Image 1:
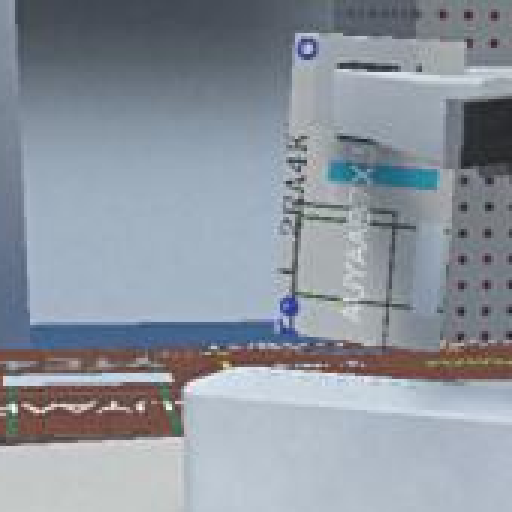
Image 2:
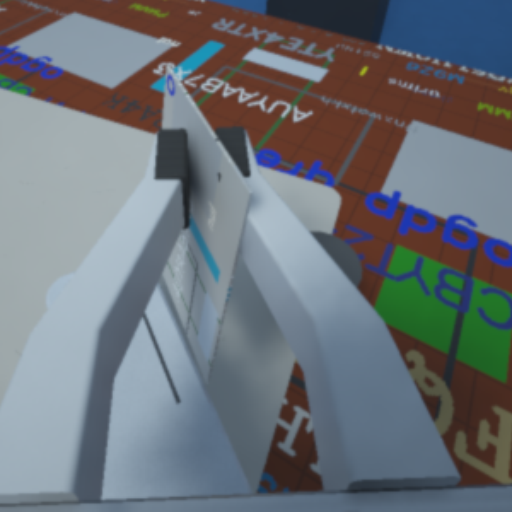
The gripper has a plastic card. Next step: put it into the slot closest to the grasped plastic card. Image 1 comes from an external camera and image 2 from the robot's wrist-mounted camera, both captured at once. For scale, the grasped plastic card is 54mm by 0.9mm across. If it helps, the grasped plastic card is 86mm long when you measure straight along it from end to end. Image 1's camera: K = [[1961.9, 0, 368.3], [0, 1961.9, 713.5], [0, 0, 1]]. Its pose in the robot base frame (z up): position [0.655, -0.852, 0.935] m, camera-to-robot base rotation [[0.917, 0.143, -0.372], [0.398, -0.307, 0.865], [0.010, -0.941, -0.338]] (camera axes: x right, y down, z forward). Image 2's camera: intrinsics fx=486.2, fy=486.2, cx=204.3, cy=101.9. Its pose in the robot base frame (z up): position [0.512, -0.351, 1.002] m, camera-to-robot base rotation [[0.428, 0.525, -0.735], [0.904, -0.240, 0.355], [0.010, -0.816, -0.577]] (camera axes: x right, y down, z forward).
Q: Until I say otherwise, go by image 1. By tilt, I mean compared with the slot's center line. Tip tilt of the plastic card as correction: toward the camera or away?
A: As correction, the tip should be tilted 4° away from the camera.

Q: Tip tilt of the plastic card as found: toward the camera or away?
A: As found, the tip is tilted 4° toward the camera.

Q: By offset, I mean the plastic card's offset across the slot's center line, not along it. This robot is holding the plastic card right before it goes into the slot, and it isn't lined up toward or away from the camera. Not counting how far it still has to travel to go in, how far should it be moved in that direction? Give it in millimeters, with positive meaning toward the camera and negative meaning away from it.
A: +8.4 mm

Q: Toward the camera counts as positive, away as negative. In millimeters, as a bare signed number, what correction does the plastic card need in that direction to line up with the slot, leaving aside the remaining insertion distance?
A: 8.4

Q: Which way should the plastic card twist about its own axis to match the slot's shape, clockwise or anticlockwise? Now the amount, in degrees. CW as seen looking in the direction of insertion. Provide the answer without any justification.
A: anticlockwise, 2°

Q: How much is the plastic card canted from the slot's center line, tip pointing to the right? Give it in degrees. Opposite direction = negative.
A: -4

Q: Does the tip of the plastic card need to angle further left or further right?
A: Further right

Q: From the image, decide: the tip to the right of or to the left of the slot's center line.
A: right

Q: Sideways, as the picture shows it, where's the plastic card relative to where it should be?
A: Too far right

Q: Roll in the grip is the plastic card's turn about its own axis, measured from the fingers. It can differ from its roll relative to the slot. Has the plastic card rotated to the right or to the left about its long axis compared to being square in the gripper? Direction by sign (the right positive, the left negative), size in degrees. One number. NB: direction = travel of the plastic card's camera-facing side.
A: +22

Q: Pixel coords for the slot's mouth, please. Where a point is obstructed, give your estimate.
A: [333, 379]

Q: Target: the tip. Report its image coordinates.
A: [355, 342]

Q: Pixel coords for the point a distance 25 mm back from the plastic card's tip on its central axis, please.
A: [362, 256]

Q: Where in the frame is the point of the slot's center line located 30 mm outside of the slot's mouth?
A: [334, 275]

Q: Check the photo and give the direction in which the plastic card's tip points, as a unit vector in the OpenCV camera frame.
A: [-0.08, 0.96, 0.27]

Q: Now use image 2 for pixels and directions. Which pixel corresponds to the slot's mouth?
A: [149, 329]

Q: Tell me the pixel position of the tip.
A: [177, 309]

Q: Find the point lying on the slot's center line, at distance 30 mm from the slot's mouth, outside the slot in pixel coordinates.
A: [144, 279]

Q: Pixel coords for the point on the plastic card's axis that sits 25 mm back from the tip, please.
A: [183, 266]

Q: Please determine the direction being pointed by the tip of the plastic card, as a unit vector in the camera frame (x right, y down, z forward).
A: [-0.11, 0.81, 0.57]

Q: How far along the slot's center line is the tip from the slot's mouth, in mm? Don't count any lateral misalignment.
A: 9.5 mm

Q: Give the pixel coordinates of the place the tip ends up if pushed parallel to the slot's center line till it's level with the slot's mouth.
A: [178, 324]

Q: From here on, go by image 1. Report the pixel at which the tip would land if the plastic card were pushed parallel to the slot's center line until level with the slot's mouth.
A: [355, 374]
